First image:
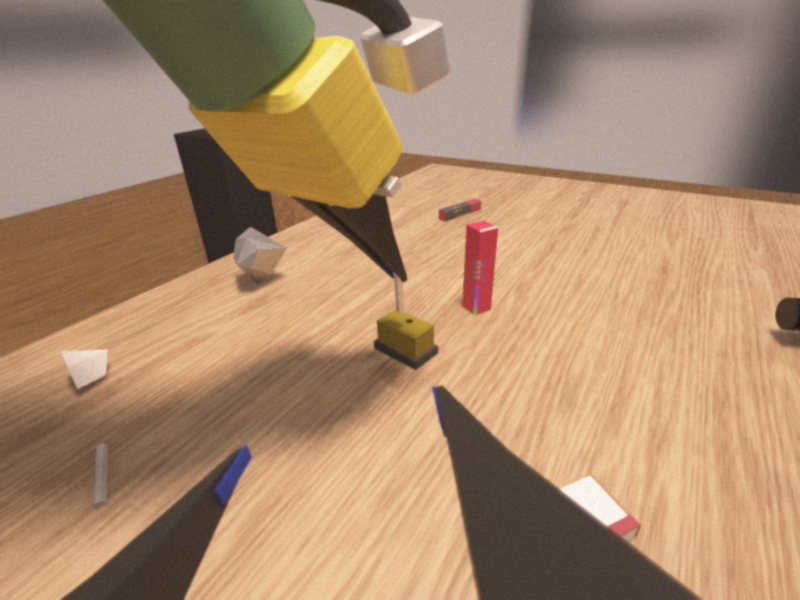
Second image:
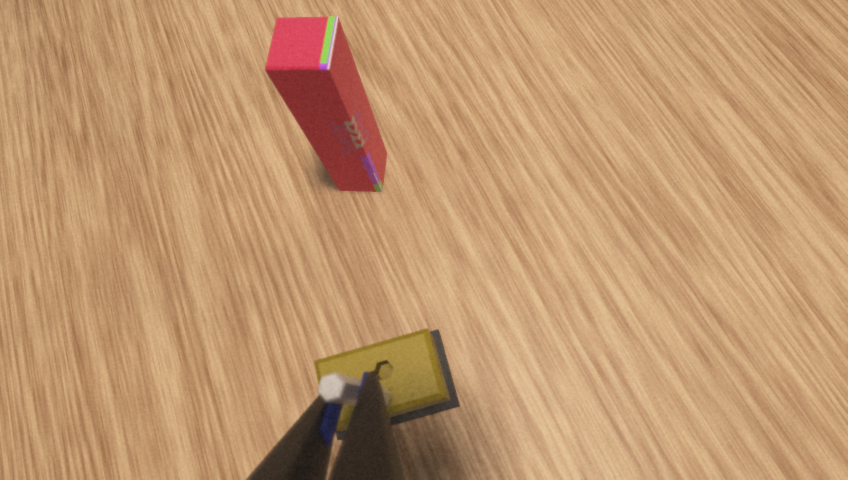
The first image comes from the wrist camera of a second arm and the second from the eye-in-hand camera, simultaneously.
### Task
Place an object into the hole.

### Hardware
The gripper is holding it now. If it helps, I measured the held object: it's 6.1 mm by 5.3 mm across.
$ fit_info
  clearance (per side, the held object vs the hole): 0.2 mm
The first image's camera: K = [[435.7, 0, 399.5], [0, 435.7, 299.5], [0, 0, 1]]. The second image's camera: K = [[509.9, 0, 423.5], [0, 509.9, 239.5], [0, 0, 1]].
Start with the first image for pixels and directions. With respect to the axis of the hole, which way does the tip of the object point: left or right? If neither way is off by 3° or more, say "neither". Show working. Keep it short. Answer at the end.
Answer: Tip at (400, 310)
20 mm back along its center line: (398, 286)
If it were straight, that would be at (399, 286)
The difference has a component of 0.9 px left
At about 1.42 px/mm, that's 0.9 / 1.42 = 0.6 mm
Its rear end leans asin(0.6 / 20) = 2° that way, so its tip points right
Final answer: neither
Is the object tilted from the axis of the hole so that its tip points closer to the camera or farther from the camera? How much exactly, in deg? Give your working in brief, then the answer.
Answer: If it were straight, the object would be seen about 58° from end-on
It's seen about 60° from end-on
Its rear end leans 60 - 58 = 2° farther from the camera, so its tip points closer to the camera
Final answer: 2° closer
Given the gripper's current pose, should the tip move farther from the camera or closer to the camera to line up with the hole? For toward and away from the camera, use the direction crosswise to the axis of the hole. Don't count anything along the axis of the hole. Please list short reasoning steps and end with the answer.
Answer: The first image: tip at (400, 310), hole at (409, 321)
The second image: tip at (380, 396), hole at (383, 370)
Let g be the gap along the axis, d the offset away from the first image's camera, and s the offset to the right in the first image
s ≈ -6.2 mm
In the first image it looks 7.6 mm out along the axis: 0.84 g + 0.55 d + 0.01 s = 7.6
In the second image it looks -2.9 mm out along the axis: 0.21 g + 0.97 d - 0.09 s = -2.9
Solving: g = 13.3 mm, d = -6.5 mm
Final answer: farther
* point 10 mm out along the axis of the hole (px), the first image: (408, 309)
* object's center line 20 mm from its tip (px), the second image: (362, 393)
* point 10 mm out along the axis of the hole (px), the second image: (377, 366)
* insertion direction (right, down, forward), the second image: [0.11, 0.34, 0.93]
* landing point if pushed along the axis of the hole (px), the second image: (389, 399)
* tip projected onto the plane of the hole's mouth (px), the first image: (400, 326)
